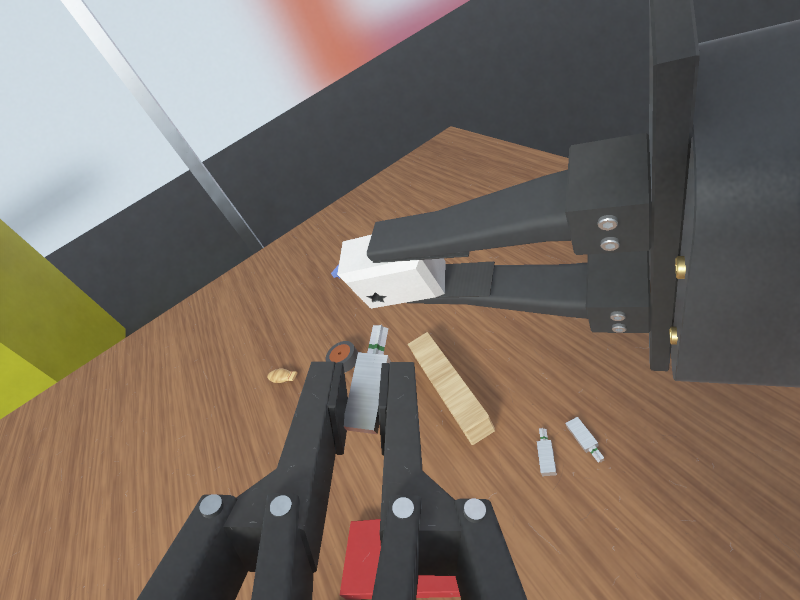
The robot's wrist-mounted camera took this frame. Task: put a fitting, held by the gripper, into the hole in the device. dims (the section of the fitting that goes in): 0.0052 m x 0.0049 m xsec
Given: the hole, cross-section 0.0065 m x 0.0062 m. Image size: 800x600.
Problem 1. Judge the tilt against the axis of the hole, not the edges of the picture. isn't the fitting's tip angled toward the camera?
yes

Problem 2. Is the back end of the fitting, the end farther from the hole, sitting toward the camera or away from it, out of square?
Away from it

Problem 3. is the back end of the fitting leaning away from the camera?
yes

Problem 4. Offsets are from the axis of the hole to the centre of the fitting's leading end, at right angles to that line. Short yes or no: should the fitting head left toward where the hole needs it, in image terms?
Yes

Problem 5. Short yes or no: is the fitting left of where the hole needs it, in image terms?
No

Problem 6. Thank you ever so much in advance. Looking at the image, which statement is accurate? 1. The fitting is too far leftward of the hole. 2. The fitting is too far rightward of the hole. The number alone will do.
2

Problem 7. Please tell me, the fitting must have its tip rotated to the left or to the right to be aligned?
To the left.

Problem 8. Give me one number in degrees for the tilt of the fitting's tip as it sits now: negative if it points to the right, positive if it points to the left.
-5°

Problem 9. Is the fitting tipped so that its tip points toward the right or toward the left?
Its tip points toward the right.
